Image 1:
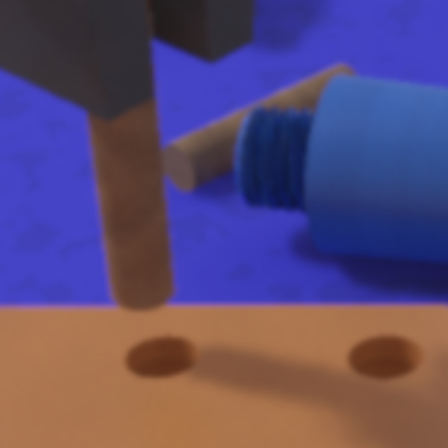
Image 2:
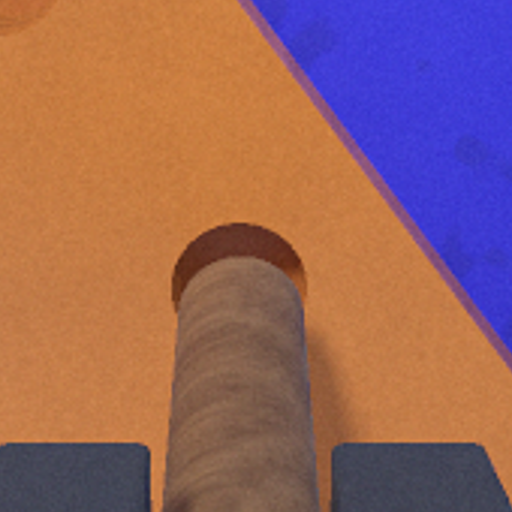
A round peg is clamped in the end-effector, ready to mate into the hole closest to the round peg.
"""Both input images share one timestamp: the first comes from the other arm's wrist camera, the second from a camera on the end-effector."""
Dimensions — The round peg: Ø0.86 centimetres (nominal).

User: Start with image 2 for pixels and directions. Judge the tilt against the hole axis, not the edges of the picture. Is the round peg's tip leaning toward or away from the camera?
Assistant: It's leaning toward the camera.

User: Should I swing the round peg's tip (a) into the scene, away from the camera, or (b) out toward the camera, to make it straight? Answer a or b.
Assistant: a

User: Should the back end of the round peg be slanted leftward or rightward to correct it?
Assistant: It should be slanted rightward.

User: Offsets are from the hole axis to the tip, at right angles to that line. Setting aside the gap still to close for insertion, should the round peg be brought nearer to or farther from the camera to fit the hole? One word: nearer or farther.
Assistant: farther
